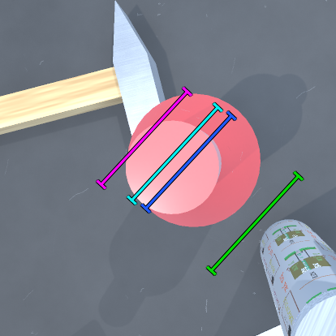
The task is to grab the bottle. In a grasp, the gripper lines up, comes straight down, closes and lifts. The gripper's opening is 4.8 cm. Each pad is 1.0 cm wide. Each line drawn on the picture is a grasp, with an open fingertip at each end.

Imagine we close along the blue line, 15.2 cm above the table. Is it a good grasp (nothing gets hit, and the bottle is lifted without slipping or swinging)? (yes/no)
yes
